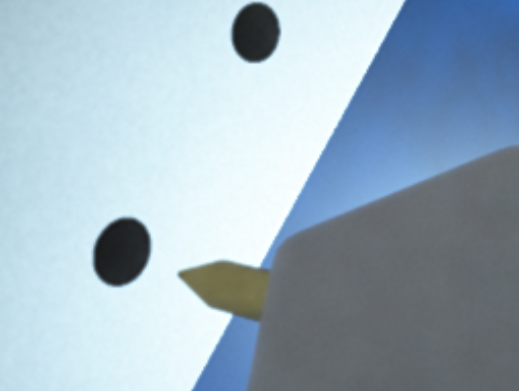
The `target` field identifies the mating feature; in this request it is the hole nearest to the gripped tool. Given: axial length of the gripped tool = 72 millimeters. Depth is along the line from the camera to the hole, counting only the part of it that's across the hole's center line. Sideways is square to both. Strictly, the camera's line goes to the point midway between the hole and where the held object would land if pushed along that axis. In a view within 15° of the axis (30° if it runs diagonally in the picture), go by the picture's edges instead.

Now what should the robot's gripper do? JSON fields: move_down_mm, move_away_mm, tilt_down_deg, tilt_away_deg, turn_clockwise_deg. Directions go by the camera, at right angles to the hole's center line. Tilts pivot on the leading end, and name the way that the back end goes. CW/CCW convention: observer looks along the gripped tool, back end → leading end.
{"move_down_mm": -0.5, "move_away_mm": 0.3, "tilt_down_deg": 0, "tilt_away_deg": 0, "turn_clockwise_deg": 0}

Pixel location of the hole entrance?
(122, 251)

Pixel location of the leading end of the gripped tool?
(179, 273)

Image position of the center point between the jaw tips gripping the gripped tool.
(473, 294)

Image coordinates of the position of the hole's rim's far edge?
(149, 258)

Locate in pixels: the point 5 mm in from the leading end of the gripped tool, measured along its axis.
(214, 282)

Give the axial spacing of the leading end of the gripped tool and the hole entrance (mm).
9.9 mm

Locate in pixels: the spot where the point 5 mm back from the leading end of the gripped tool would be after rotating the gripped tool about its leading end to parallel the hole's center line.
(214, 282)

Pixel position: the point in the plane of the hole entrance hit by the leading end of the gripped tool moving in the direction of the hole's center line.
(117, 256)
